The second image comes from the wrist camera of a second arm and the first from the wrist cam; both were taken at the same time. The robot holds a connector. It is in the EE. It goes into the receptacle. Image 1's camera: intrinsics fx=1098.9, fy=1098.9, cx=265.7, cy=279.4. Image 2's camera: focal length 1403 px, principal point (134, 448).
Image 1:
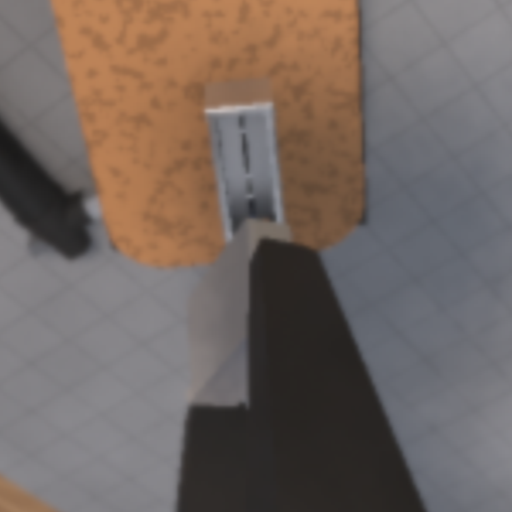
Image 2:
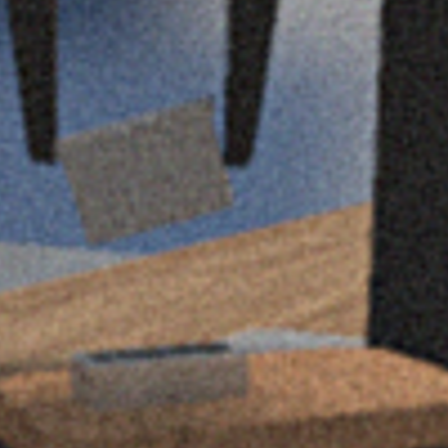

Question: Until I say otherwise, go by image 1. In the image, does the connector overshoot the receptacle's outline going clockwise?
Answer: Yes.
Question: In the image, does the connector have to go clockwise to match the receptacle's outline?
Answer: No.
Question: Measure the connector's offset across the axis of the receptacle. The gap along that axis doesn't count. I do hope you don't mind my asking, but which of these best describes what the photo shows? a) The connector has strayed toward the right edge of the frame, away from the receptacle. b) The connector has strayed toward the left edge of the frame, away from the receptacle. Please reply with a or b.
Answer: b
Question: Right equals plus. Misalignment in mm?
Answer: -2.8 mm
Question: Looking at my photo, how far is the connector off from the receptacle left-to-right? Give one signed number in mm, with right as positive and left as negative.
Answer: -2.8 mm
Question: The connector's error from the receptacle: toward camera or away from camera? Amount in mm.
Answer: Toward camera, 1.2 mm.
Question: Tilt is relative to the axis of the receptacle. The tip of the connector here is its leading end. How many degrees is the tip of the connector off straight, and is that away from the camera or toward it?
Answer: 18.3°, toward the camera
